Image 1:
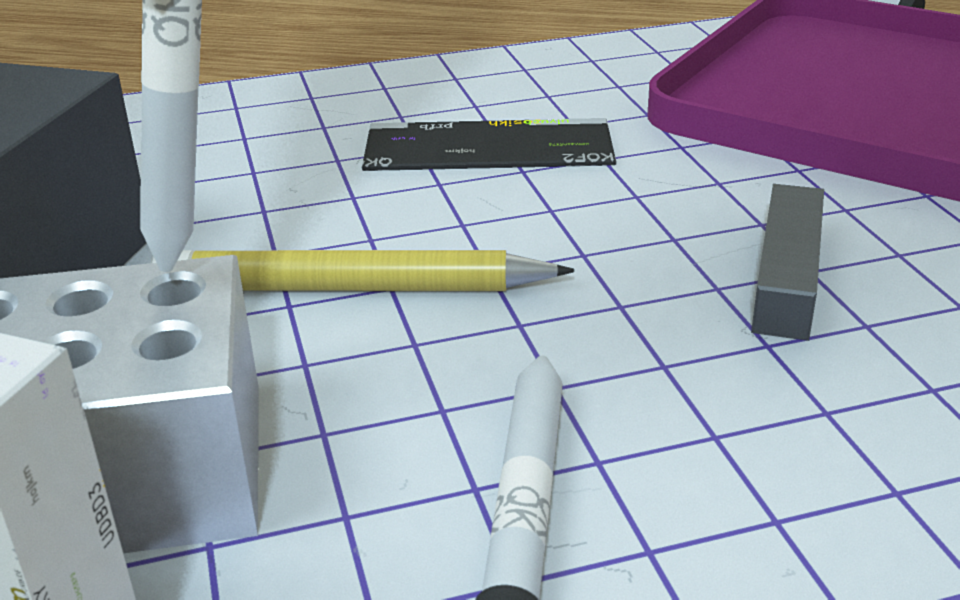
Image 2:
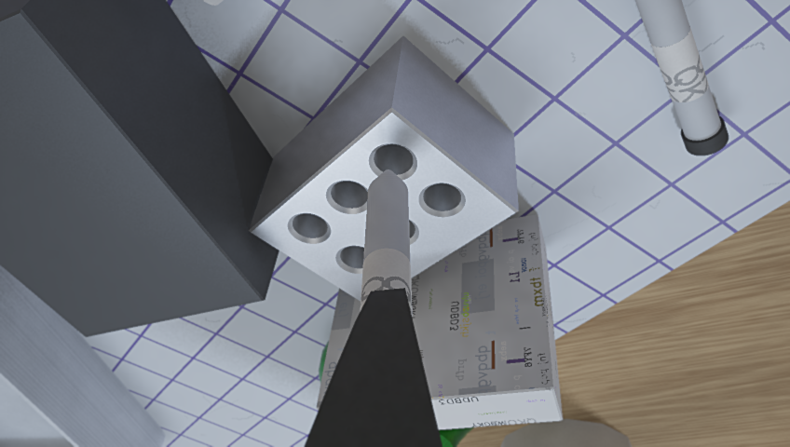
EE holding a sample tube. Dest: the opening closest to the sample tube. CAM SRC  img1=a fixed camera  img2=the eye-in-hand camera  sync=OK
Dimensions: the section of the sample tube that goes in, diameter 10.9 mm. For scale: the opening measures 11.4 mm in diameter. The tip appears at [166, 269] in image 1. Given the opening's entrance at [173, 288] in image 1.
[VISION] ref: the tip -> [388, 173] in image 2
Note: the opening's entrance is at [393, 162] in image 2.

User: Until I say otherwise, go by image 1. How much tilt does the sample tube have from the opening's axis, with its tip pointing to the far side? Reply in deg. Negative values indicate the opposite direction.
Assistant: -1
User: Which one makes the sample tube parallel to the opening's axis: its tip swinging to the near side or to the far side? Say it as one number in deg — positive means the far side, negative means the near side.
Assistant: 1
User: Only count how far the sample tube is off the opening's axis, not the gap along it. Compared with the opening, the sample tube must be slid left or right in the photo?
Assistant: Right
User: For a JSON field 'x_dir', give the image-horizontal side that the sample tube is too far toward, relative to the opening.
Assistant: left
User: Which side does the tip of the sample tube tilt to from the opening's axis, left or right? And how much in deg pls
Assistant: left, 11°
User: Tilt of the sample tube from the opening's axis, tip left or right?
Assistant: left
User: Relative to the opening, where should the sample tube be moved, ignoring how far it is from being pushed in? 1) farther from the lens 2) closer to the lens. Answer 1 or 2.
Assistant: 2
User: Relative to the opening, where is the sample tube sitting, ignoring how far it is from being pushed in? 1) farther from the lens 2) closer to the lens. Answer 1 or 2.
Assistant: 1
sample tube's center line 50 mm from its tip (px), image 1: [171, 42]
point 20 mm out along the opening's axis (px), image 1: [156, 207]
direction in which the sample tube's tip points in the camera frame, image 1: [-0.15, 0.87, 0.47]
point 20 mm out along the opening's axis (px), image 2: [386, 211]
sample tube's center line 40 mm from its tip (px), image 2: [386, 262]
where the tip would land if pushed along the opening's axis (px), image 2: [389, 163]
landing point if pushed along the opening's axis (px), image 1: [169, 287]
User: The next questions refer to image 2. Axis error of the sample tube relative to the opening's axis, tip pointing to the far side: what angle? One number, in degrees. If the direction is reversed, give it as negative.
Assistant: 10
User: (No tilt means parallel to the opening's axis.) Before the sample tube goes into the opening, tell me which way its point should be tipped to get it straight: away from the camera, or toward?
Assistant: Toward
